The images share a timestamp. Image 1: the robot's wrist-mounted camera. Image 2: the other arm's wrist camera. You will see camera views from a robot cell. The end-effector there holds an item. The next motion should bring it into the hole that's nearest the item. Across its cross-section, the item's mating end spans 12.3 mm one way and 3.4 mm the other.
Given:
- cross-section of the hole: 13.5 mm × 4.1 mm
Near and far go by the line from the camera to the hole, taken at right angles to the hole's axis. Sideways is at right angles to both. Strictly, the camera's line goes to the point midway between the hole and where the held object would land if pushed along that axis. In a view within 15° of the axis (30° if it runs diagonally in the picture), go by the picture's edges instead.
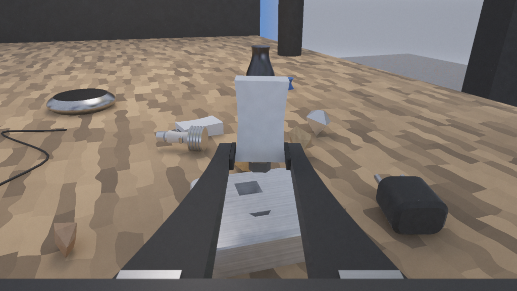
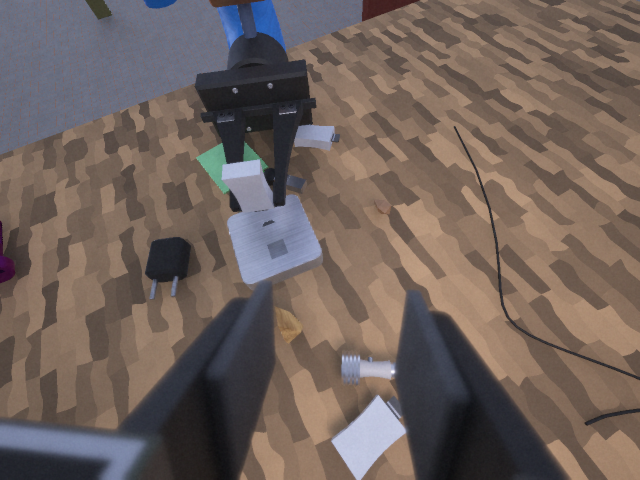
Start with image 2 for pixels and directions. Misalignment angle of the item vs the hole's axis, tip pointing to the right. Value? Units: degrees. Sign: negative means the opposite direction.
1
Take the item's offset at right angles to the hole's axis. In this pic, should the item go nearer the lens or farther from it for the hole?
Farther
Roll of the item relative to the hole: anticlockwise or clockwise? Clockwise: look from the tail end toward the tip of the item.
Clockwise
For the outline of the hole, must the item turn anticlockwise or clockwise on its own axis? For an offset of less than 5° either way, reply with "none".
Anticlockwise
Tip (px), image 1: [259, 171]
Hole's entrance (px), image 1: [260, 213]
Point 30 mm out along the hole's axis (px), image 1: [261, 167]
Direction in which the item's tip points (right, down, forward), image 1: [-0.02, 0.93, 0.37]
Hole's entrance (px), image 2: [268, 222]
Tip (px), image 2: [261, 209]
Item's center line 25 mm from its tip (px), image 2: [252, 192]
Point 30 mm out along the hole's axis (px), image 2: [259, 204]
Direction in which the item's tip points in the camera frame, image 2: [0.10, 0.44, 0.89]
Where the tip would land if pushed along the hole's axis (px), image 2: [269, 225]
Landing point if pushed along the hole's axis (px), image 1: [259, 210]
